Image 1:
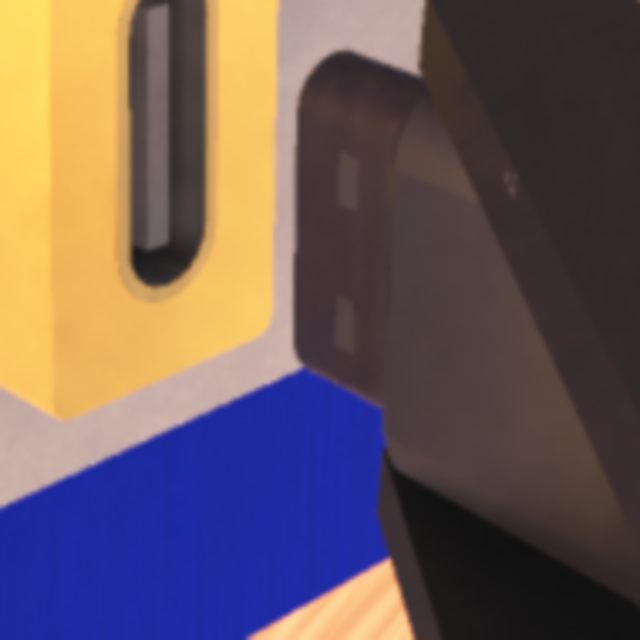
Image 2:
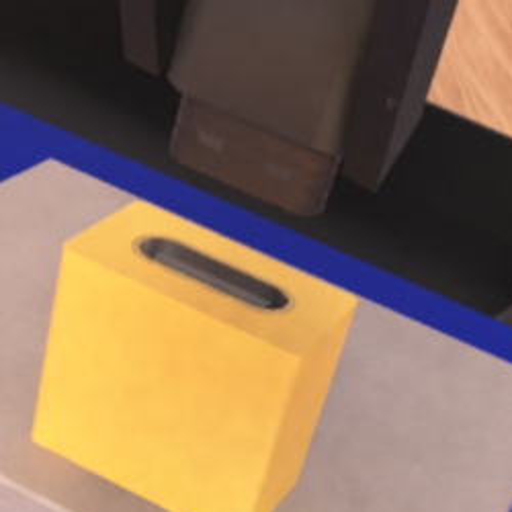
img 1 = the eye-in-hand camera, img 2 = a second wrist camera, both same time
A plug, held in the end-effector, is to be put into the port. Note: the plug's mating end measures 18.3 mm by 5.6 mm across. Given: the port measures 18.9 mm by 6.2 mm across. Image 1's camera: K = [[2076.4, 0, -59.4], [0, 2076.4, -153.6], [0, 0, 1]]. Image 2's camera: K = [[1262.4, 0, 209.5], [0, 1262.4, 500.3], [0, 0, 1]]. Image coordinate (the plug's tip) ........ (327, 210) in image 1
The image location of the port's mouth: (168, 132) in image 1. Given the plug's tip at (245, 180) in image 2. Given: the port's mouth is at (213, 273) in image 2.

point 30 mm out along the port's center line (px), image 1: (629, 310)
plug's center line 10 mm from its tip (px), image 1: (482, 280)
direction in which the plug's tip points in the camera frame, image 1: [-0.62, -0.21, 0.76]
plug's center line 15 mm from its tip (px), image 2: (284, 46)
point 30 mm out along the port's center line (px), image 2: (279, 10)
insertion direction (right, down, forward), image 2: [-0.22, 0.77, 0.60]
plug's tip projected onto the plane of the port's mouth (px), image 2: (220, 276)
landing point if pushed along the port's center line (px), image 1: (167, 147)
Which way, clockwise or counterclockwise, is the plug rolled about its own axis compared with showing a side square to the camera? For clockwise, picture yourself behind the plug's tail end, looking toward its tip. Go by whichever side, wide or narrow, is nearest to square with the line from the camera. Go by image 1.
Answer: counterclockwise
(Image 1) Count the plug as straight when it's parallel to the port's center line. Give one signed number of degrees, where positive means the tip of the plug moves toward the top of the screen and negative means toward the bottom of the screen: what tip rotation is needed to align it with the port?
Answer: -2
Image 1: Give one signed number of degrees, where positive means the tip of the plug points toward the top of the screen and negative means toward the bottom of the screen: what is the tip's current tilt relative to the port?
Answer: 2
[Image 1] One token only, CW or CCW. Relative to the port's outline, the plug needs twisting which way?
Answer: CW
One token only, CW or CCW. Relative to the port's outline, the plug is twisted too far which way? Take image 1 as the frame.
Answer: CCW
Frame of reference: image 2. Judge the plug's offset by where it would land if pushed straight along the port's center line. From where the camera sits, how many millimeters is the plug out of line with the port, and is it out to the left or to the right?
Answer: 0.9 mm, to the right
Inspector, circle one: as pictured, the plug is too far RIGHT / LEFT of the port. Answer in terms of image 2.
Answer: Right
